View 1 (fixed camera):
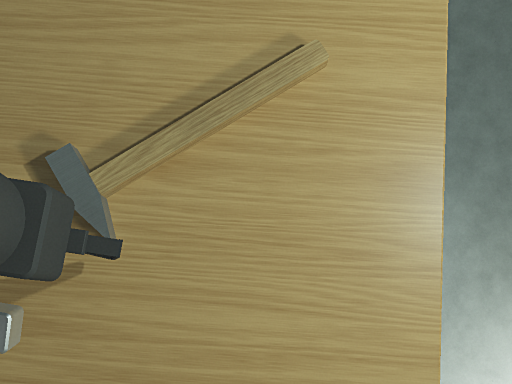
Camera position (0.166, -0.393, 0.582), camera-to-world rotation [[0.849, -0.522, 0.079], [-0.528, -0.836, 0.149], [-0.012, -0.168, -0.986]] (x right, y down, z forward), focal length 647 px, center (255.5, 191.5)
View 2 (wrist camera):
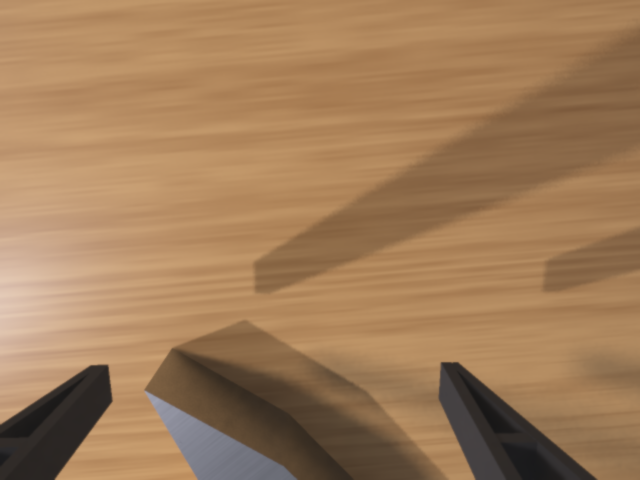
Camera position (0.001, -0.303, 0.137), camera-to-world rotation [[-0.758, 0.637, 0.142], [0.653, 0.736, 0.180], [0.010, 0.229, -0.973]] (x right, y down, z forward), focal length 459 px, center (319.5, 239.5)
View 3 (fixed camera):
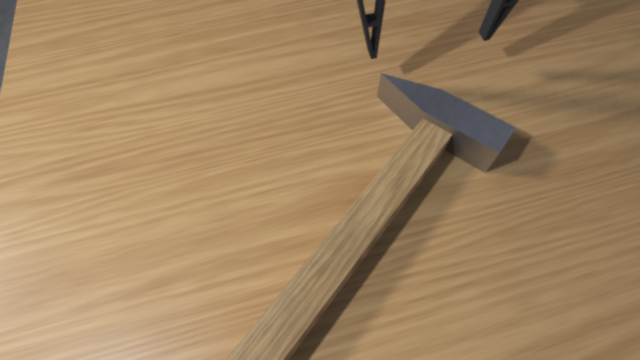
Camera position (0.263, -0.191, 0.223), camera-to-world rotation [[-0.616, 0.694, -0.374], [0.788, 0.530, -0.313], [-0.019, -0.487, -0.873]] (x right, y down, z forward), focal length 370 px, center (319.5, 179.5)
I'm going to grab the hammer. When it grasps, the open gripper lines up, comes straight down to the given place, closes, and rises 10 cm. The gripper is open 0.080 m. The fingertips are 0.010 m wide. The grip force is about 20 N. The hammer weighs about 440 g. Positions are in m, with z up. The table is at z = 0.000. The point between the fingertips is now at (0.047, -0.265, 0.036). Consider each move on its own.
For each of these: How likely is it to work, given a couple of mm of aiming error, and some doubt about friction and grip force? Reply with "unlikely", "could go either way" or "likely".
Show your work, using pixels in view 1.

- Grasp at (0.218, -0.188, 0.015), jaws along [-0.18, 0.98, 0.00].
Open fingertips: (164, 48) and (221, 110)
Their height above the table: 0.015 m
Way in: a finger hits the hammer at (220, 115).
Answer: unlikely

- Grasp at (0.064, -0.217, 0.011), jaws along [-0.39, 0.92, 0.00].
Open fingertips: (28, 169) and (98, 219)
Their height above the table: 0.011 m
Way in: a finger hits the hammer at (94, 224).
Answer: unlikely

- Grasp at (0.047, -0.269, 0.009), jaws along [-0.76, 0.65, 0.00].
Open fingertips: (31, 246) and (119, 260)
Their height above the table: 0.009 m
Way in: clear.
Between the pads: nothing. They close 0.008 m to the side of it.
Answer: unlikely

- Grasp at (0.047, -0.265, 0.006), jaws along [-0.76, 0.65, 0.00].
Open fingertips: (30, 242) and (118, 256)
Their height above the table: 0.006 m
Way in: clear.
Between the pads: nothing. They close 0.004 m to the side of it.
Answer: unlikely
